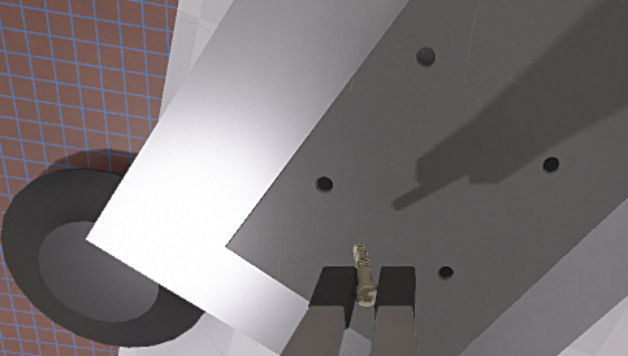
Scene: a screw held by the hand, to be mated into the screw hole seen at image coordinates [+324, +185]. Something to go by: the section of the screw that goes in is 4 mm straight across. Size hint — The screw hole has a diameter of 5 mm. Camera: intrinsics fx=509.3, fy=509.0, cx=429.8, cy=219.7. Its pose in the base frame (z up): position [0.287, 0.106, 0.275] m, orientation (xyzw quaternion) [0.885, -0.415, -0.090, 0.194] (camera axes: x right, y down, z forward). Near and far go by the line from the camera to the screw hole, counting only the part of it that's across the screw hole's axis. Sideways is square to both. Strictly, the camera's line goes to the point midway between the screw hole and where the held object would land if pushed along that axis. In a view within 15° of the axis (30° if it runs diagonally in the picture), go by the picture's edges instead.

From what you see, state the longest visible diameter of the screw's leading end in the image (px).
14
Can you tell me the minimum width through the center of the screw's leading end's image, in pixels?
12
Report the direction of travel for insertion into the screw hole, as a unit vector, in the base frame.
[0.00, 0.00, -1.00]
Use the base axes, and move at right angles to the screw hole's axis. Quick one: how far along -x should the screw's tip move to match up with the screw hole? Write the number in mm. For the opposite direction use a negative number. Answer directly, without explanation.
-4
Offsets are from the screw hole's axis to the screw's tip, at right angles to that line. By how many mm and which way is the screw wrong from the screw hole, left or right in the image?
16 mm right
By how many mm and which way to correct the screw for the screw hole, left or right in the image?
16 mm left
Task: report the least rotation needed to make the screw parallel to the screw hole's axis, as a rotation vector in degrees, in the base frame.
[-9, -7, 0]
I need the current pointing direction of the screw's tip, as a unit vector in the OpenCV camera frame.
[-0.20, -0.42, 0.89]
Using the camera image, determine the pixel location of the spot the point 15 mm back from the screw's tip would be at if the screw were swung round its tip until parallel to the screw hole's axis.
[352, 274]
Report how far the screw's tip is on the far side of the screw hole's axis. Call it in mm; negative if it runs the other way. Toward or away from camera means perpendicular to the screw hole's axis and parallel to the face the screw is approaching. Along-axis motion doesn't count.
9
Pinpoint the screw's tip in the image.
[359, 248]
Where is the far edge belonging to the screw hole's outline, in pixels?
[322, 192]
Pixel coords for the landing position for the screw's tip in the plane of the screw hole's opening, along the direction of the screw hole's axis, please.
[365, 227]
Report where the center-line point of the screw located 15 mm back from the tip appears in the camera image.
[364, 274]
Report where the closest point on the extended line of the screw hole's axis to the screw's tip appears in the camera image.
[315, 203]
